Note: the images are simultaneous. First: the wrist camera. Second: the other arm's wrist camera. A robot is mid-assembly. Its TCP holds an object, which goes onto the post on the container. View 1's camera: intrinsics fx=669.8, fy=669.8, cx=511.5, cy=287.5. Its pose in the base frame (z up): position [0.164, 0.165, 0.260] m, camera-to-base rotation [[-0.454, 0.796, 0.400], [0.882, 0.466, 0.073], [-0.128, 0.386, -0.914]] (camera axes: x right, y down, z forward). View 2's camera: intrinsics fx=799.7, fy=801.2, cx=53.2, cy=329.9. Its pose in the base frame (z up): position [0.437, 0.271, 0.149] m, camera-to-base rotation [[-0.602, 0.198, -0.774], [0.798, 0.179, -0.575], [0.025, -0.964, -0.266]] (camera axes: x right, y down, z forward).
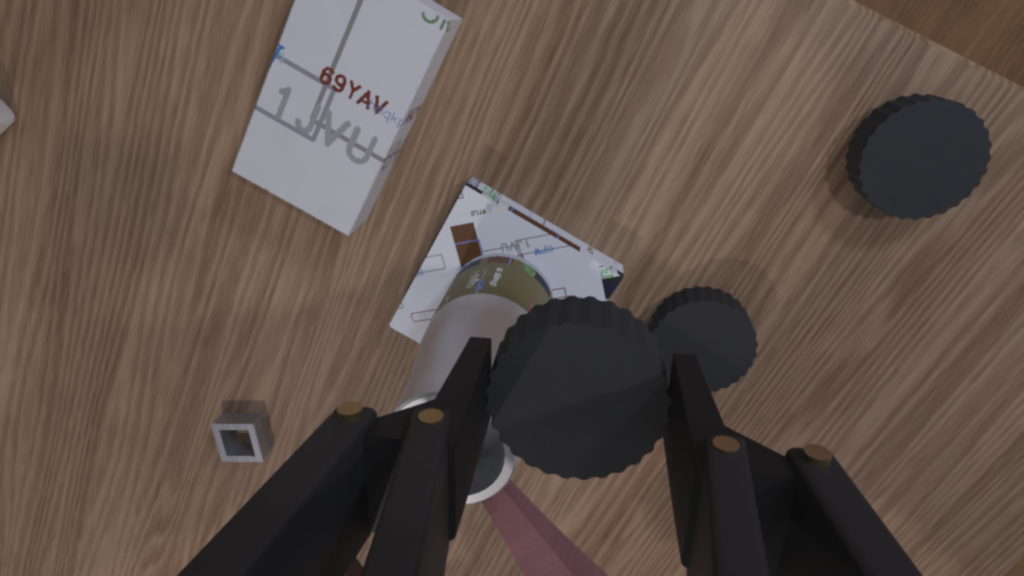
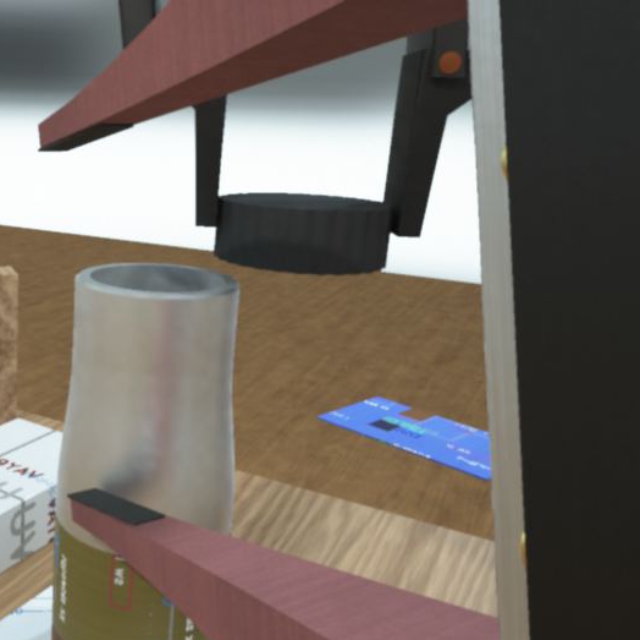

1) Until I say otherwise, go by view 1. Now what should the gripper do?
Move the object 28.0 mm left and 33.7 mm away from the camera. Then push it straight on.
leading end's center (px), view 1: (579, 372)
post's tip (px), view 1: (449, 451)
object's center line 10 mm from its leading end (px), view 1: (577, 394)
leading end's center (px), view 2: (297, 258)
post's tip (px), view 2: (156, 277)
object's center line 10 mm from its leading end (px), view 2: (301, 219)
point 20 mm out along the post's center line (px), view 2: (162, 188)
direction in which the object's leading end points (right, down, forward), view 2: [-0.02, 0.96, 0.27]
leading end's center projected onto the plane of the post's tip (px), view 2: (296, 263)
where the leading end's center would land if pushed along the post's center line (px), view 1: (579, 370)
